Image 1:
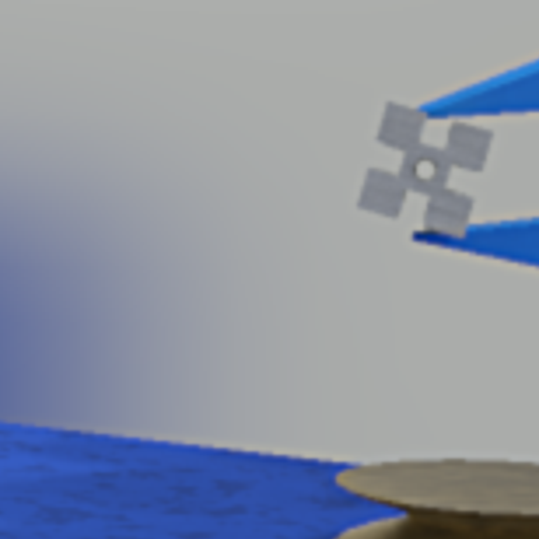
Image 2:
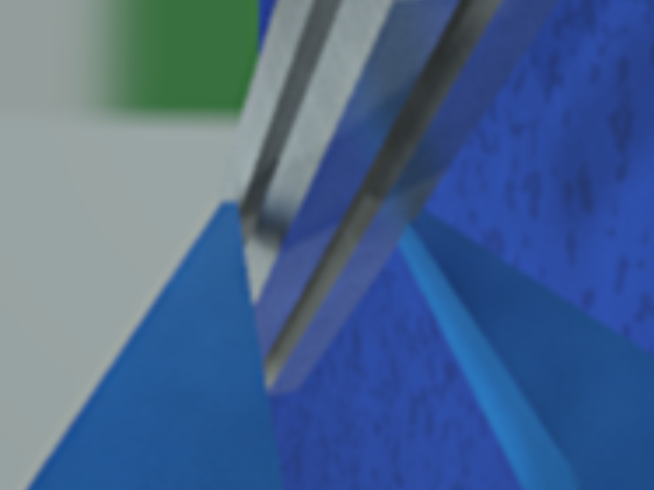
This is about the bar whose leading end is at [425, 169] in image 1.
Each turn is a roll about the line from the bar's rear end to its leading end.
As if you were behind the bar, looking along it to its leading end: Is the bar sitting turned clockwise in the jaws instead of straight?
no
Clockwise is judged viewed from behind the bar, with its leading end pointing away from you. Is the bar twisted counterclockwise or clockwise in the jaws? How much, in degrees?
counterclockwise, 14°
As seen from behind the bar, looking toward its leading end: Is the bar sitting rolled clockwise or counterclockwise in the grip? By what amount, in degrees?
counterclockwise, 14°
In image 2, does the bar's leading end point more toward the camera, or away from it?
away
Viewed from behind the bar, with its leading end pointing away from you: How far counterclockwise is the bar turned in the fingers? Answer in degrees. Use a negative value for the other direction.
+14
